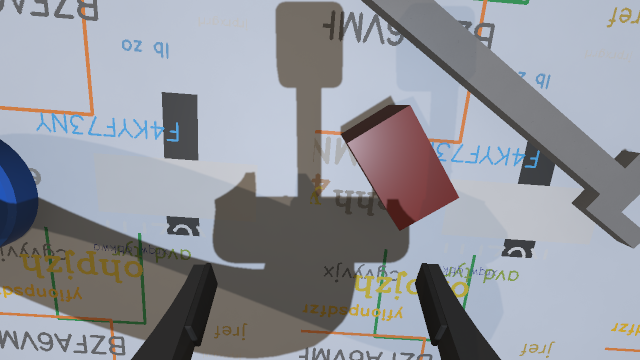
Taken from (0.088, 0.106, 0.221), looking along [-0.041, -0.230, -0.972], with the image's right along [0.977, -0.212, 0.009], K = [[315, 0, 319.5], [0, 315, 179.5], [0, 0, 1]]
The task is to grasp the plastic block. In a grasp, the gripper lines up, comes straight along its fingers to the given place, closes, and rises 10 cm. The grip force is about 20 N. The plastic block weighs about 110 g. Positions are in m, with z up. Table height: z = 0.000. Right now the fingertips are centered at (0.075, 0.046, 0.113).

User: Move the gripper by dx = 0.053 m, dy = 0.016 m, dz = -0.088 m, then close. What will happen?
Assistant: It's held firmly, and lifts cleanly.

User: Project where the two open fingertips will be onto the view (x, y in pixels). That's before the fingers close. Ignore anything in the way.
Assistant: (331, 162) and (453, 162)

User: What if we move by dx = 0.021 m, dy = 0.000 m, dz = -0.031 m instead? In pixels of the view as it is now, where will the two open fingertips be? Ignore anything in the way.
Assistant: (278, 230) and (441, 230)

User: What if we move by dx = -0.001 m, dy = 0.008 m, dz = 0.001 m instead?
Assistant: (204, 255) and (413, 255)

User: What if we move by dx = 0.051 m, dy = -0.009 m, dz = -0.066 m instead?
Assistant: (339, 209) and (471, 209)

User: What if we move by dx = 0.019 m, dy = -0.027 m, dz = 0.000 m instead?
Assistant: (282, 324) and (475, 323)
